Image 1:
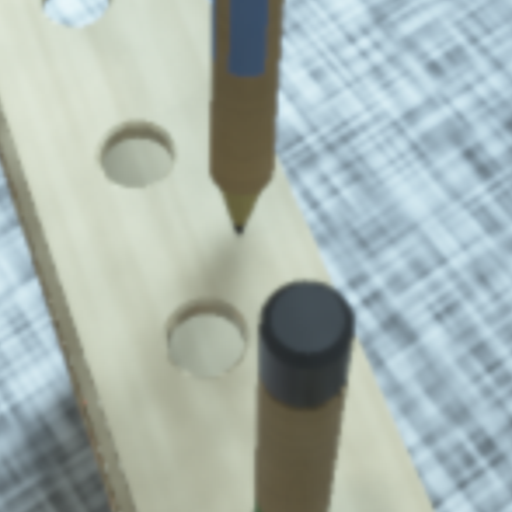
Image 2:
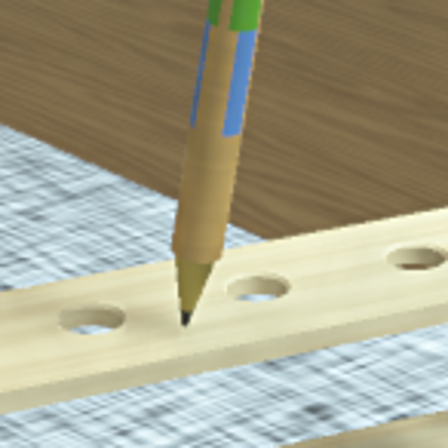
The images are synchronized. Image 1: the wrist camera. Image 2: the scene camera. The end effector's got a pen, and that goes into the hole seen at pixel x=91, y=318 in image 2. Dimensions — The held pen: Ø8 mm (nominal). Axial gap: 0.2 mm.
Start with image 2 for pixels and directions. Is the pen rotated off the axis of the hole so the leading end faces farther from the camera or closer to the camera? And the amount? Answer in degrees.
farther, 1 deg
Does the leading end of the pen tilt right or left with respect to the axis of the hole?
left
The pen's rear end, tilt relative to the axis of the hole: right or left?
right
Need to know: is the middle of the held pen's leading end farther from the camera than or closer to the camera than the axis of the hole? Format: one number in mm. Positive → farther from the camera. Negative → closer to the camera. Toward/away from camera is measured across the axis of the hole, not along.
-3.9
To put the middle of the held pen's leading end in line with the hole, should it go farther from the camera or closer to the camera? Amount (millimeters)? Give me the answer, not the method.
farther, 3.9 mm
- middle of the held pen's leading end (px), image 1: (239,233)
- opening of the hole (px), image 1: (205,337)
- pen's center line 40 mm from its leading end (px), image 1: (247,13)
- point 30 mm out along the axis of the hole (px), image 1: (201,219)
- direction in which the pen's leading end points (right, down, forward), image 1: [-0.04, 0.70, 0.72]
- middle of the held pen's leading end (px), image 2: (184,326)
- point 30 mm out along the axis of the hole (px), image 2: (87,139)
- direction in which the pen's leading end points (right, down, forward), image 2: [-0.18, 0.91, 0.37]
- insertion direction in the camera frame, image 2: [-0.03, 0.93, 0.37]
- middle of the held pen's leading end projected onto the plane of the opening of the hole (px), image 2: (184,327)
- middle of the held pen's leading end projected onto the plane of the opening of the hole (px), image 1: (239,234)
